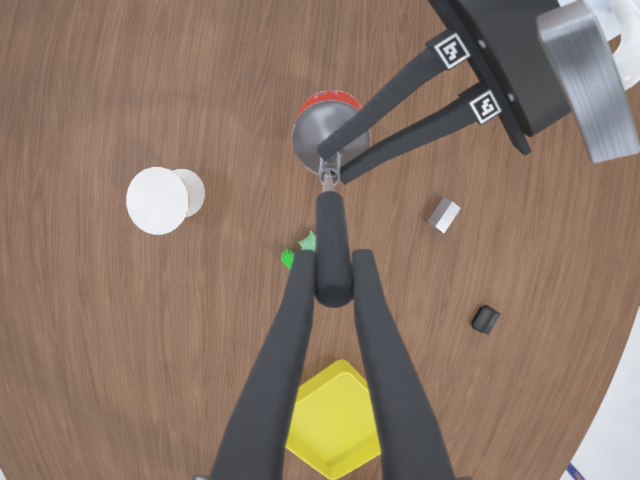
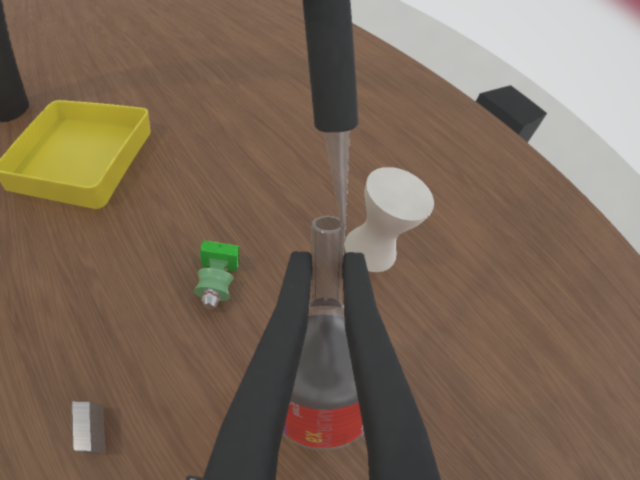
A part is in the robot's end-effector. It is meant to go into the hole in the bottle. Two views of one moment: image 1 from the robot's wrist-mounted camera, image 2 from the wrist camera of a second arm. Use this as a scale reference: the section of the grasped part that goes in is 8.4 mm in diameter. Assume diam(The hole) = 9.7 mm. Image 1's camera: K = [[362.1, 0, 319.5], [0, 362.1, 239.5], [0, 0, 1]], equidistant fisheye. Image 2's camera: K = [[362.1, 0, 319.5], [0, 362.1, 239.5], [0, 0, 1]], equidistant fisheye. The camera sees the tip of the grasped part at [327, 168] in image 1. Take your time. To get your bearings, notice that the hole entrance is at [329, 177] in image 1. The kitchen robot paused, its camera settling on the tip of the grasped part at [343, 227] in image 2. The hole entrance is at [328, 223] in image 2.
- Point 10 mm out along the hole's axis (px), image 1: [328, 185]
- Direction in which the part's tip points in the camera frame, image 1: [-0.01, -0.62, 0.79]
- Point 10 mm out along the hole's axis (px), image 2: [328, 199]
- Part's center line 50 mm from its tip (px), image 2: [333, 87]
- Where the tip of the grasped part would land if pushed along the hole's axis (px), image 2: [343, 227]
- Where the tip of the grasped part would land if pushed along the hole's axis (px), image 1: [327, 168]
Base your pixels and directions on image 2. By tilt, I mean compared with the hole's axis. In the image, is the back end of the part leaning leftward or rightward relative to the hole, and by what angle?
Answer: Leftward, 5.5°
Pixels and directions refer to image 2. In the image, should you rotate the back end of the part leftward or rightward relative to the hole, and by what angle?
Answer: Rightward, 5.5°
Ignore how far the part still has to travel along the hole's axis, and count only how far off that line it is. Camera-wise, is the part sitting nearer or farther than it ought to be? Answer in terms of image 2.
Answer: nearer
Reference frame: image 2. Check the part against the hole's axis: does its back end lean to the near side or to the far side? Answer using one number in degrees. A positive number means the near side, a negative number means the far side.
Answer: -0.3
